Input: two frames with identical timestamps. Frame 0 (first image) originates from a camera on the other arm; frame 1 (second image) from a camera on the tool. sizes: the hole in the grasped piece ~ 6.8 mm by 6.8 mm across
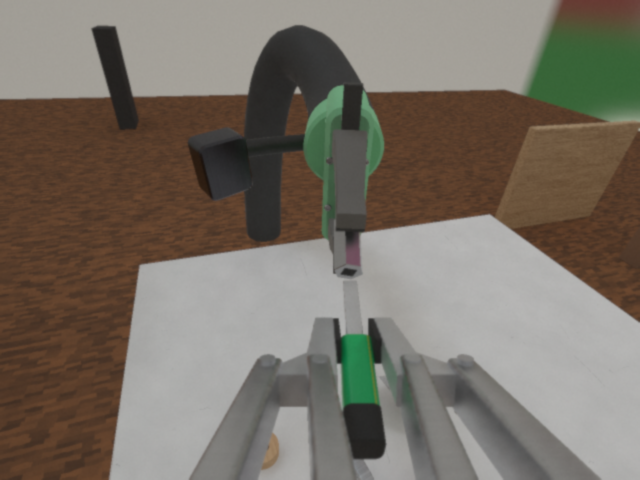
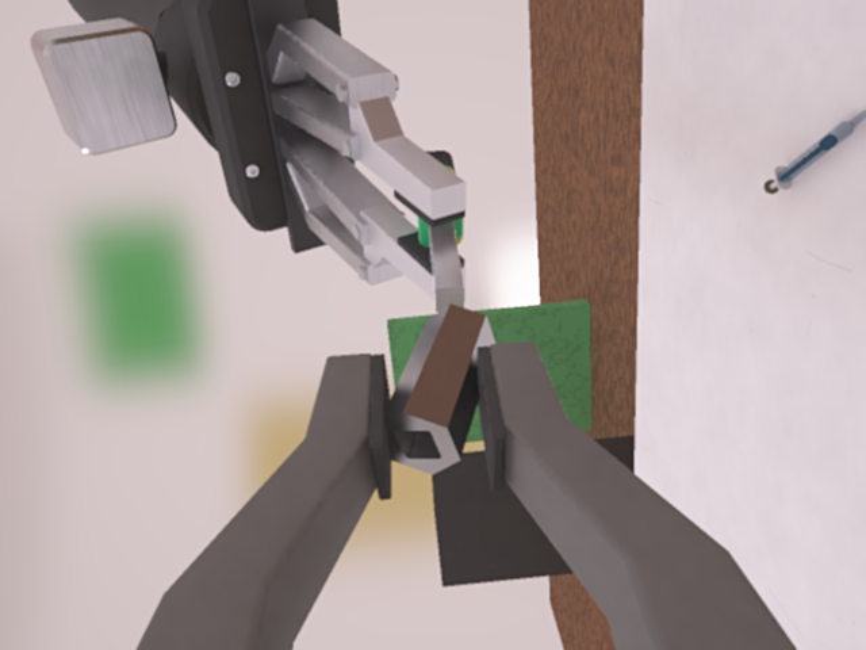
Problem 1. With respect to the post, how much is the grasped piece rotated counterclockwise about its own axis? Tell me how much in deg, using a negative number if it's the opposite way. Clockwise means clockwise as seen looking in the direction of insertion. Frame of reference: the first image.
17
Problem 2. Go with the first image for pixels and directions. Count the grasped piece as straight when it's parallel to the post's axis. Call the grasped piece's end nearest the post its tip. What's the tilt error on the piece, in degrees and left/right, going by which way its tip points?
3° left
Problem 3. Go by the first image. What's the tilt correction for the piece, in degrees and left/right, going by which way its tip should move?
3° right
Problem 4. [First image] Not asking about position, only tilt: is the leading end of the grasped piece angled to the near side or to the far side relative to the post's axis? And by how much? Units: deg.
Far side, 18°
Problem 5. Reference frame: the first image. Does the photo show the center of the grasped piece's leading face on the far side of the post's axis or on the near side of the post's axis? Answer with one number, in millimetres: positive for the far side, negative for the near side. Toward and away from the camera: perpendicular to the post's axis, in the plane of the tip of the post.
1.6
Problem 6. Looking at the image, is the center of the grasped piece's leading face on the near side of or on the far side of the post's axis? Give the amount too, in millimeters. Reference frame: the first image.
Far side, 1.6 mm
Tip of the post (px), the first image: [349, 285]
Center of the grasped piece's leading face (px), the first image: [348, 272]
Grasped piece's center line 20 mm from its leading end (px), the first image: [347, 239]
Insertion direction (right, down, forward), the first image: [0.00, 0.59, -0.81]
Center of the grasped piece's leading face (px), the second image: [461, 332]
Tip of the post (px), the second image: [450, 299]
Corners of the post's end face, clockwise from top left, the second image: [435, 288], [464, 287], [464, 310], [435, 312]
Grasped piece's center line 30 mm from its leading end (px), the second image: [419, 441]
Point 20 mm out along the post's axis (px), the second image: [457, 359]
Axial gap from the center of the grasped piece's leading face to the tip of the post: 11.3 mm
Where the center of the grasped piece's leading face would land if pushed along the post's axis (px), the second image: [457, 300]
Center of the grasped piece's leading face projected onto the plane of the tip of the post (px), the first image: [350, 288]
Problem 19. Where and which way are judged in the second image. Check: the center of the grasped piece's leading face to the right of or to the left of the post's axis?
Right
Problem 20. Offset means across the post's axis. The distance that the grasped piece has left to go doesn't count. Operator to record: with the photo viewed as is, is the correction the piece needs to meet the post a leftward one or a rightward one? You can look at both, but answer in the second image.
Leftward
